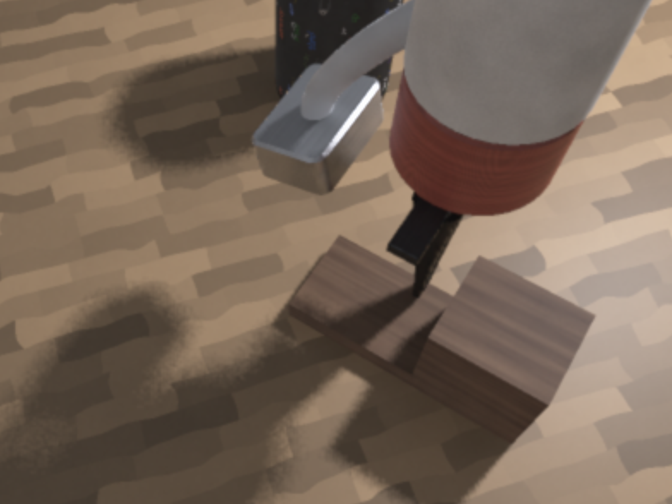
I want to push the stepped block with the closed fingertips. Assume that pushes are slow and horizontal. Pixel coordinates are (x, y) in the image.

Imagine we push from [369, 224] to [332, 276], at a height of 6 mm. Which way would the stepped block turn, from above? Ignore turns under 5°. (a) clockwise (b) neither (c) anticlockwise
c
